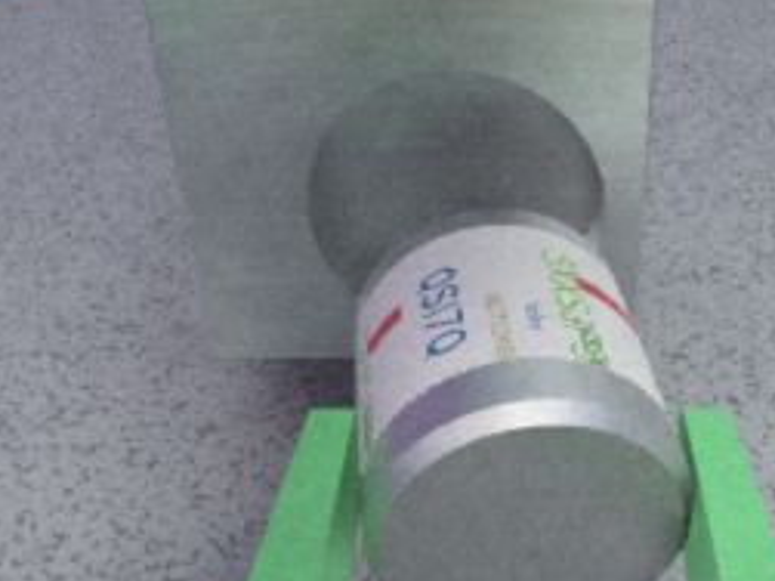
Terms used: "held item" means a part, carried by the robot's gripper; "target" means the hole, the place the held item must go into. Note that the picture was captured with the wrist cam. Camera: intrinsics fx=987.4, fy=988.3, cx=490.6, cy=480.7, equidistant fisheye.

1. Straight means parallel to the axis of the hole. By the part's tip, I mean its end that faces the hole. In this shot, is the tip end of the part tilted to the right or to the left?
It's tilted to the left.
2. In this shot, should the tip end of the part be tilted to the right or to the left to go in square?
It should be tilted to the right.
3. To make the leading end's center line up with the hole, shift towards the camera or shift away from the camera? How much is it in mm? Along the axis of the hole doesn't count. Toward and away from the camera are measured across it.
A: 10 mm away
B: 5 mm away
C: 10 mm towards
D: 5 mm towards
C
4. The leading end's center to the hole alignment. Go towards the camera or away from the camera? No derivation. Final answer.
towards
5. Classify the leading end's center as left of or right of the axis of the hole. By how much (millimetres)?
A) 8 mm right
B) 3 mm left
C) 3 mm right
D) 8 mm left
A
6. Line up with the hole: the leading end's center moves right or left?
left
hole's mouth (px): (454, 210)
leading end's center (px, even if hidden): (487, 319)
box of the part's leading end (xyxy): [368, 214, 603, 411]
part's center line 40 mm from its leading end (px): (523, 491)
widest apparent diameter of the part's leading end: 237 px
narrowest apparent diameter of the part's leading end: 195 px
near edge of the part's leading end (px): (501, 214)
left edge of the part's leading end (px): (368, 316)
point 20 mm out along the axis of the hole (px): (444, 271)
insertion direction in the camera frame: [0.05, -0.69, 0.73]
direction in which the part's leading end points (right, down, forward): [-0.12, -0.68, 0.72]
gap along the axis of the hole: 17 mm
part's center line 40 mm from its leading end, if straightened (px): (472, 492)
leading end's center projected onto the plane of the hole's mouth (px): (492, 266)
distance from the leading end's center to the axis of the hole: 13 mm
